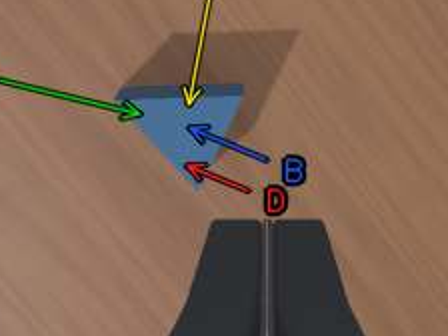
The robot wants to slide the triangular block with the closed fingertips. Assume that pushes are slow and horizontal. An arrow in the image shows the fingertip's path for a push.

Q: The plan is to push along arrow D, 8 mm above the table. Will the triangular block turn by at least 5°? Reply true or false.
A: true
